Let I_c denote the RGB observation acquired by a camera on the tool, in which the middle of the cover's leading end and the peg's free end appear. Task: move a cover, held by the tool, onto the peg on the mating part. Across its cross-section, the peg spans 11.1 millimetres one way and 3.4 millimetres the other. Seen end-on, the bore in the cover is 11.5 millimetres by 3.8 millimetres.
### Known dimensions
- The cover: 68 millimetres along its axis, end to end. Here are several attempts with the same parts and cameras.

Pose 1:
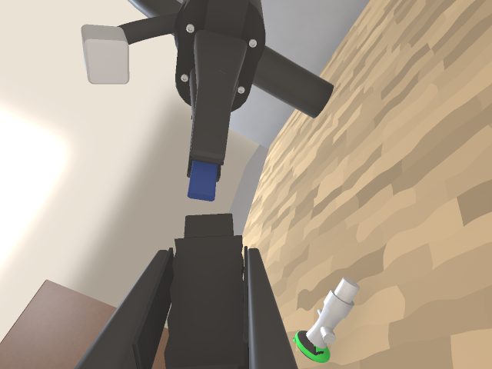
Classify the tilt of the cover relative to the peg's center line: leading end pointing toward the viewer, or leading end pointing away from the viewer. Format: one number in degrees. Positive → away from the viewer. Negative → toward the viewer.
-7.2
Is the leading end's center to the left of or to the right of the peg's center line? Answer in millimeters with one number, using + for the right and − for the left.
4.4
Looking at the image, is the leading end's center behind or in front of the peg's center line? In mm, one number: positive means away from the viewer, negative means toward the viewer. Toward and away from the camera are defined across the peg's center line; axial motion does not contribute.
0.5
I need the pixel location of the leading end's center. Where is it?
[210, 220]

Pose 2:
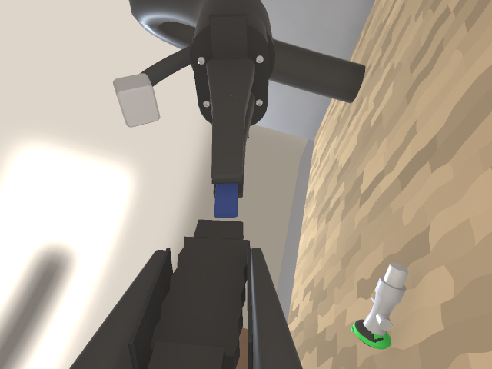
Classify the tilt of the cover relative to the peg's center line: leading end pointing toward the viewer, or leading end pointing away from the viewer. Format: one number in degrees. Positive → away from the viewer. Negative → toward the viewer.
7.8
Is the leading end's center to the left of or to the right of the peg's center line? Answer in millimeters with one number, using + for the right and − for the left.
-1.6
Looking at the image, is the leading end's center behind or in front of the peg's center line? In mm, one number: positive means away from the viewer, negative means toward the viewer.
-13.7
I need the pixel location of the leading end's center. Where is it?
[221, 229]

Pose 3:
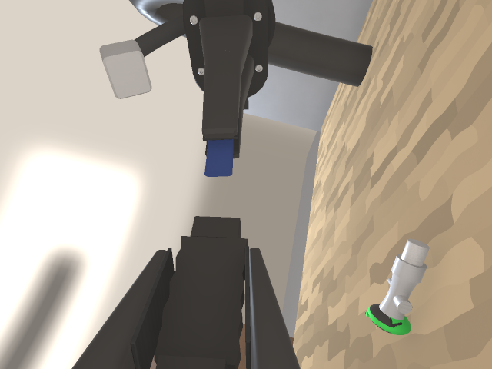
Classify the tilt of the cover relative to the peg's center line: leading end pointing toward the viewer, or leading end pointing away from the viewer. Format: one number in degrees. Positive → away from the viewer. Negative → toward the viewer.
-0.6
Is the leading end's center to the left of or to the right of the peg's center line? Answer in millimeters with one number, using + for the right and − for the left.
1.2
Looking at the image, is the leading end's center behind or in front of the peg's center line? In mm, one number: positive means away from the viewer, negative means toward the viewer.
11.7
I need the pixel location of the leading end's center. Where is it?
[218, 224]

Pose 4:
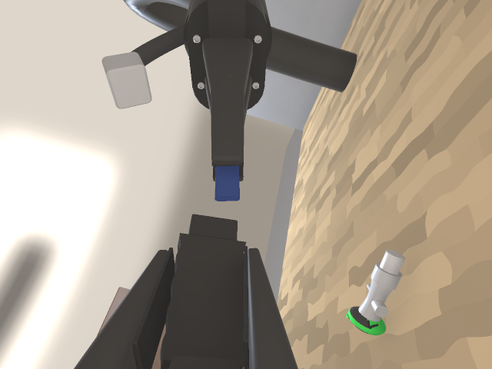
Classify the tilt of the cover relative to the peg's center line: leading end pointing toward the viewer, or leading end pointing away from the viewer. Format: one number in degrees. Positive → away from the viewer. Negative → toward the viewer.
1.7
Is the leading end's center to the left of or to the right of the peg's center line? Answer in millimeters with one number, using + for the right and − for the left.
-5.6
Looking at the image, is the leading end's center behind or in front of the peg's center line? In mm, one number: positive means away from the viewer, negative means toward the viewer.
-6.0
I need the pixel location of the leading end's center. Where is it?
[213, 224]

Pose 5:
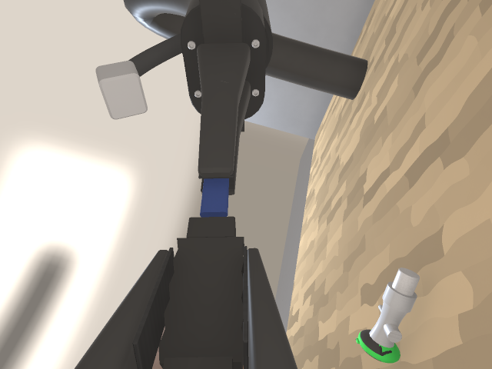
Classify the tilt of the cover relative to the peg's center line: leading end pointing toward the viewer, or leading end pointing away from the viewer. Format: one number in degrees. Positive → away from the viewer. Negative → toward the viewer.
0.0
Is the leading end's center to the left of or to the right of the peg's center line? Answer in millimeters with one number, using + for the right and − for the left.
0.0
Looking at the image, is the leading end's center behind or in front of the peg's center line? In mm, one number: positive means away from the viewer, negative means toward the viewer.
0.0
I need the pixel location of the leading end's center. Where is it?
[213, 224]

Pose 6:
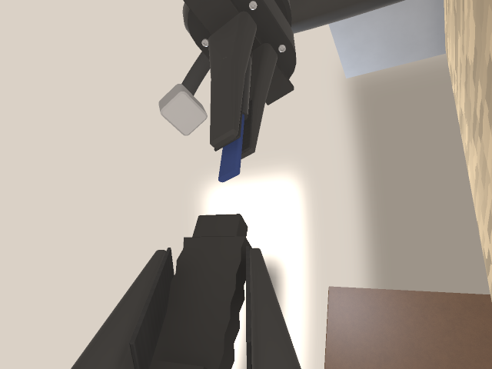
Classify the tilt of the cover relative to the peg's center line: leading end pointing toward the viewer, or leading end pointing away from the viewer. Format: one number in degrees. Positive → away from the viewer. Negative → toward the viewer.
-5.9
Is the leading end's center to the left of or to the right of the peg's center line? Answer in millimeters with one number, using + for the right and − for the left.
-0.2
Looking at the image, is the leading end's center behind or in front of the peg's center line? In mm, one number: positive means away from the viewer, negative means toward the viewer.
0.0
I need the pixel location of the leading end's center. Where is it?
[223, 221]

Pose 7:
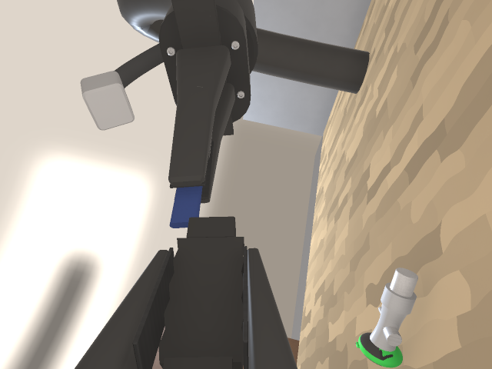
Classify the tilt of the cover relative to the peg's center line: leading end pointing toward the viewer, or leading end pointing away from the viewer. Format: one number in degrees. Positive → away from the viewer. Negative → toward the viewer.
0.0
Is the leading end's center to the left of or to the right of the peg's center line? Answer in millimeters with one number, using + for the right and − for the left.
11.1
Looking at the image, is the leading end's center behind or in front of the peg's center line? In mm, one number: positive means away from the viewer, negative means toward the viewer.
-2.4
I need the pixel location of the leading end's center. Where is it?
[213, 224]

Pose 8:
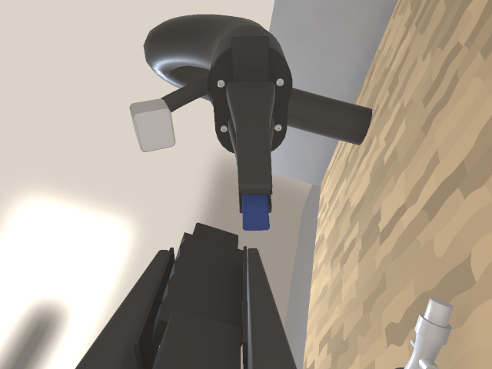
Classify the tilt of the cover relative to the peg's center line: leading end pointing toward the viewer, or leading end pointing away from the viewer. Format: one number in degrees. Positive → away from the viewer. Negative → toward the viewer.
13.3
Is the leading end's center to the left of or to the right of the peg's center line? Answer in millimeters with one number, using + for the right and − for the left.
-16.7
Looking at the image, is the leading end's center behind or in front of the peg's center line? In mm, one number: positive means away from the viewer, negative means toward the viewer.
2.1
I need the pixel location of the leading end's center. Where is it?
[214, 238]
